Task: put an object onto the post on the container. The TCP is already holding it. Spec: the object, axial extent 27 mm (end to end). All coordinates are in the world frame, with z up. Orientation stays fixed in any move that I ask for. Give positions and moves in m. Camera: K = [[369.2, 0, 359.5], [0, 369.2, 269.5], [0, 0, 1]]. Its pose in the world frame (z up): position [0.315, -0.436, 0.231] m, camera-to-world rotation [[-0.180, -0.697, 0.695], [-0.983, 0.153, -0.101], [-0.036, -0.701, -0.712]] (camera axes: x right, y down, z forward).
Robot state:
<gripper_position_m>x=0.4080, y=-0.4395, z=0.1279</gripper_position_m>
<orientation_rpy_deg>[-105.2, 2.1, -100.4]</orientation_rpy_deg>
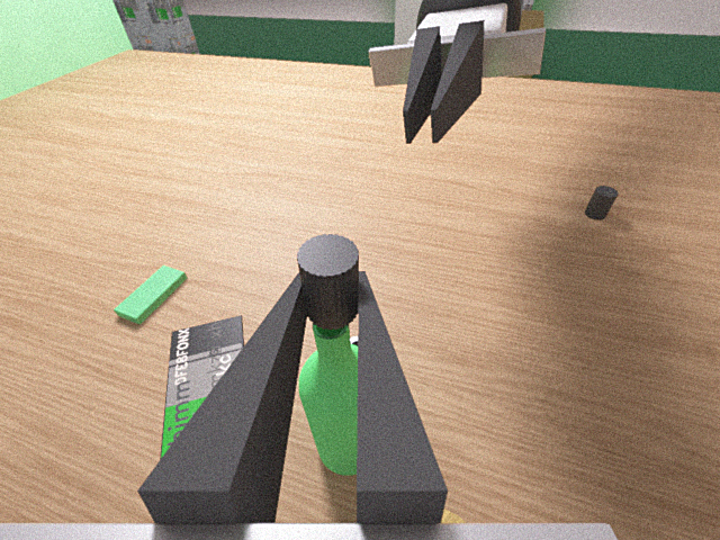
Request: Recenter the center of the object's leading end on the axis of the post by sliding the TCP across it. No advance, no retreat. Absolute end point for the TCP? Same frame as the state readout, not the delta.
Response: x=0.4068, y=-0.4379, z=0.1279
